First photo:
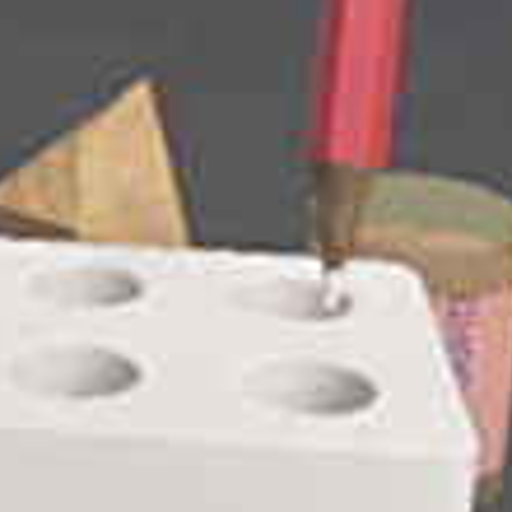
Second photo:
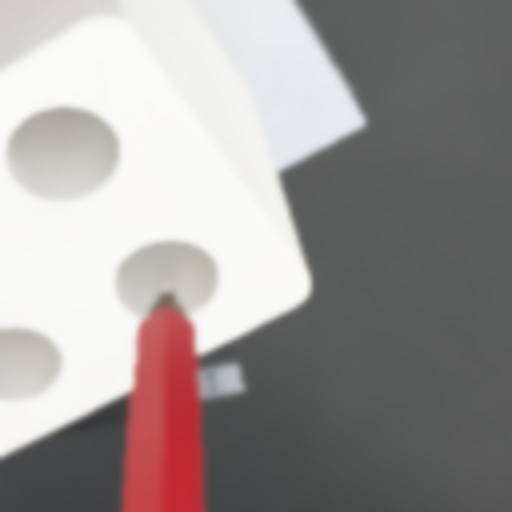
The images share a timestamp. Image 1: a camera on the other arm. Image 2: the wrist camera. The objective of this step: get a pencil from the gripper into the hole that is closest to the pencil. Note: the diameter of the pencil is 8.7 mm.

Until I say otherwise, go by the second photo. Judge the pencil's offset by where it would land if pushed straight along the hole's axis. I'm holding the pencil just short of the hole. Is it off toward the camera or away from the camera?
It's off toward the camera.

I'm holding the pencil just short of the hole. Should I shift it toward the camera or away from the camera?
I should shift it away from the camera.

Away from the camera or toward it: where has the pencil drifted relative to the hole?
Toward it

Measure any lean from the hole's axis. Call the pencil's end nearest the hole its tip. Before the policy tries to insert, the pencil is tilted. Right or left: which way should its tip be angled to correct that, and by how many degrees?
Left, 4 degrees

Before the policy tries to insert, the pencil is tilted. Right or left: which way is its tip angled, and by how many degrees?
Right, 4 degrees

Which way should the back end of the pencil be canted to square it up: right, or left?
It should be canted right.

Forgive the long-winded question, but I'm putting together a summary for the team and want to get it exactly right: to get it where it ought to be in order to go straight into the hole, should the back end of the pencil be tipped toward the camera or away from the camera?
Away

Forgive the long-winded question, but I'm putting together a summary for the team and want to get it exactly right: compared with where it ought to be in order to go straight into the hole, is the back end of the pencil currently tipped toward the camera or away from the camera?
Toward

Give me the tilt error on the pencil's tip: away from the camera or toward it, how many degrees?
Away from the camera, 19°
